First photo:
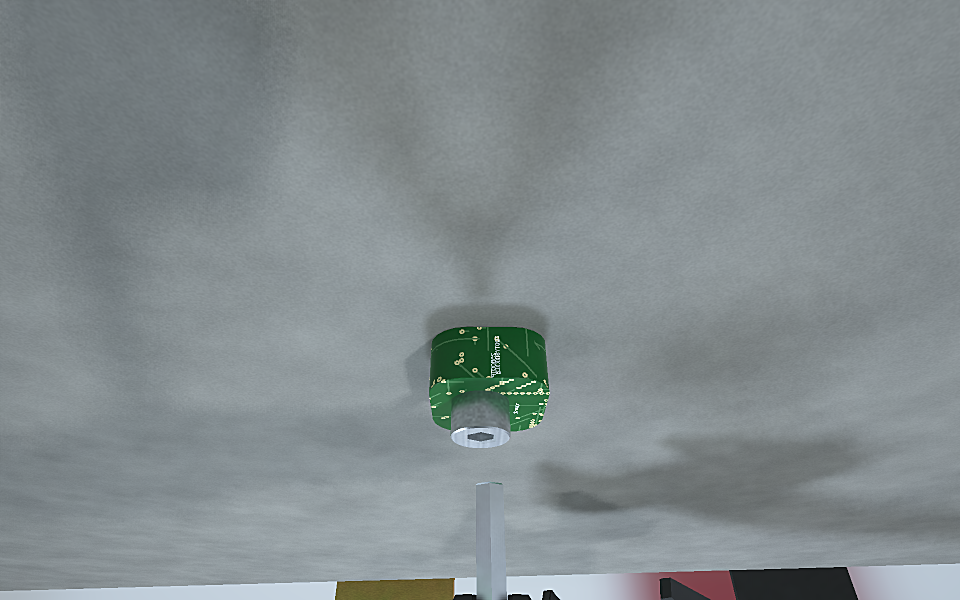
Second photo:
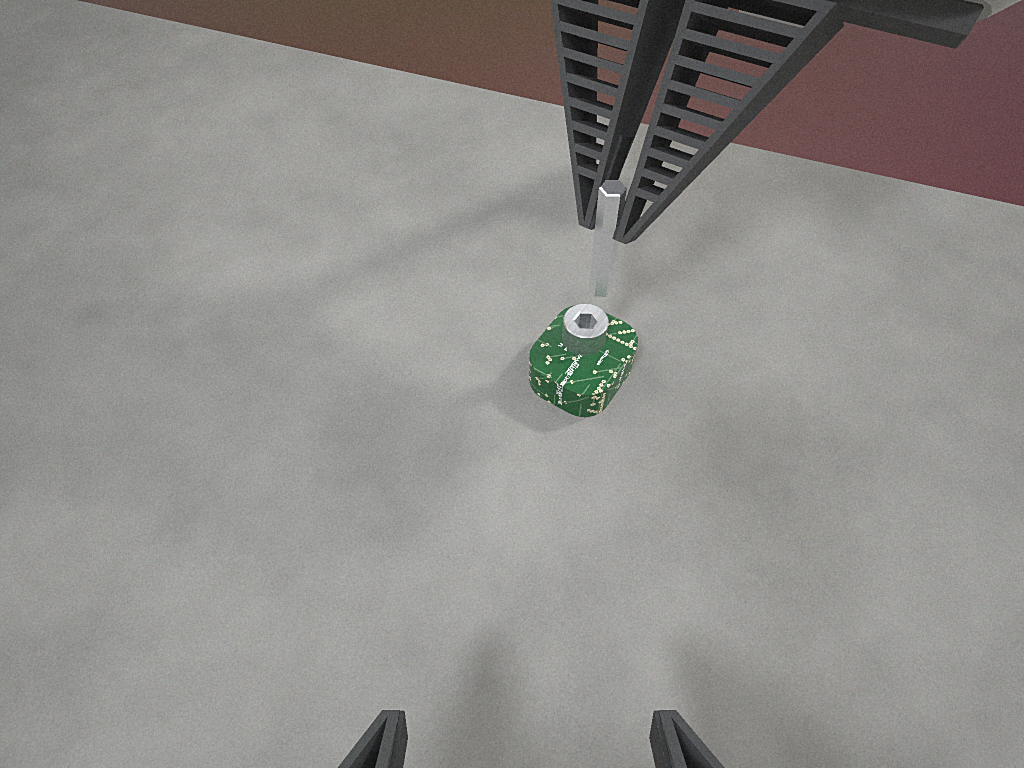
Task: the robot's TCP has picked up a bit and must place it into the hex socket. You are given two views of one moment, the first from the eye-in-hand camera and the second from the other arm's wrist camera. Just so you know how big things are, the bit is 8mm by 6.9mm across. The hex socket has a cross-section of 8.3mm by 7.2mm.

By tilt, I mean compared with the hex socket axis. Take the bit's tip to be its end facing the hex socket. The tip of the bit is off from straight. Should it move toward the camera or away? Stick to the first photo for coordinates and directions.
away

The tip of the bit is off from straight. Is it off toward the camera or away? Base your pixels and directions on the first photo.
toward

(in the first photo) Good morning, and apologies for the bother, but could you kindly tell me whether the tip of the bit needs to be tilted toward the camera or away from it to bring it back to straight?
Away

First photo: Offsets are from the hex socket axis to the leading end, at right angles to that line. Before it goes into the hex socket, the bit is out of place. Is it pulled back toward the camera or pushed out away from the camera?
Pulled back

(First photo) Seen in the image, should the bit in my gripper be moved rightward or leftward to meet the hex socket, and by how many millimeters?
Leftward, 2 mm
